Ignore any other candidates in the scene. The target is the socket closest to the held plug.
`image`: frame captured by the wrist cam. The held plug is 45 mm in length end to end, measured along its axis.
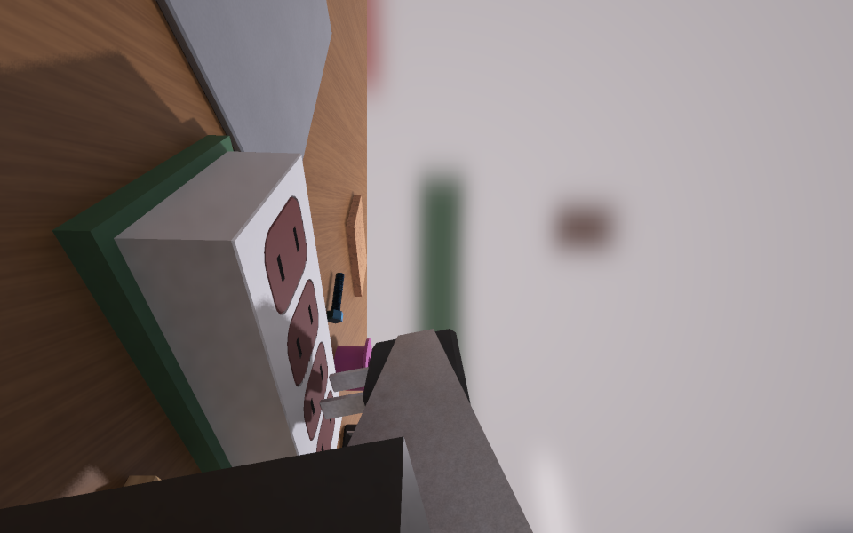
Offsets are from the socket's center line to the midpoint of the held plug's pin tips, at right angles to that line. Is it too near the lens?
No

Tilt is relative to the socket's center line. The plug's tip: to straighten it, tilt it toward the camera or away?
Toward, by 8°.

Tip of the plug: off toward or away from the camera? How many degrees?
Away, 8°

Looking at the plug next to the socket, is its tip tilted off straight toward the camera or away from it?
Its tip is tilted off away from the camera.

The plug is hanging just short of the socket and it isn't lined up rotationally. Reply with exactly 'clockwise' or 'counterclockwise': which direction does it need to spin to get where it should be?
counterclockwise

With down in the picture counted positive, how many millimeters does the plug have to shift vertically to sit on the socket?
-2.2 mm

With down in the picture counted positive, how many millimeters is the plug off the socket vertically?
2.2 mm

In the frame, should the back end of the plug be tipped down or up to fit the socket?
down

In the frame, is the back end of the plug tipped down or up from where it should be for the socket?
up

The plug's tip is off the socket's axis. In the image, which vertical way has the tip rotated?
Down
